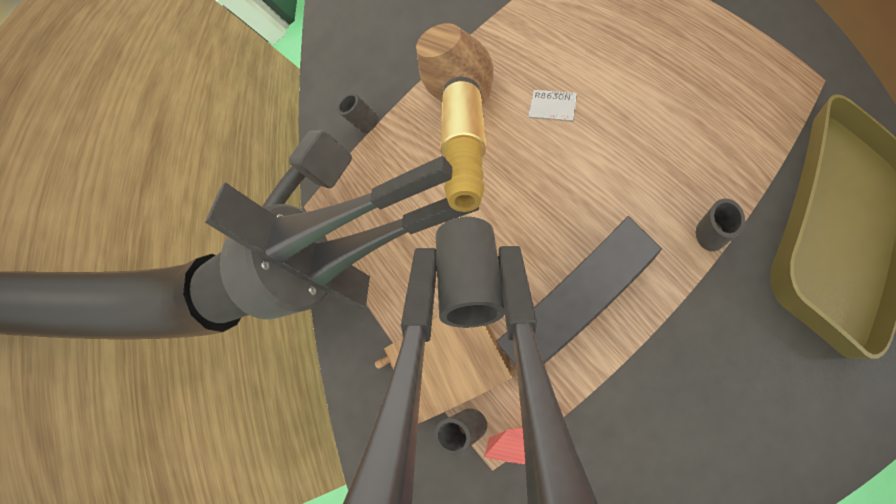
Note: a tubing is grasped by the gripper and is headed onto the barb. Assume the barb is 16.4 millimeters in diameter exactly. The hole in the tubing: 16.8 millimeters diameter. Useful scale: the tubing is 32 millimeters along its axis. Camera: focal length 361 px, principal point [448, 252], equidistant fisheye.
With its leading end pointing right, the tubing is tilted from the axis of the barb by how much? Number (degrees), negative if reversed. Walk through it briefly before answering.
Leading end at [464, 234]
30 mm back along its center line: [471, 310]
If it were straight, that would be at [465, 310]
The difference has a component of 6.0 px right
At about 3.1 px/mm, that's 6.0 / 3.1 = 1.9 mm
Its back end leans asin(1.9 / 30) = 4° that way, so its leading end points left
Final answer: -4
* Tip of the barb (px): [464, 201]
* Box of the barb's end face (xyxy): [448, 190, 480, 211]
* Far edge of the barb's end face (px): [464, 211]
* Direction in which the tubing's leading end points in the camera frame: [-0.05, -0.84, 0.54]
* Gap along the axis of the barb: 15.7 mm
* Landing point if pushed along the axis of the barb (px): [464, 201]
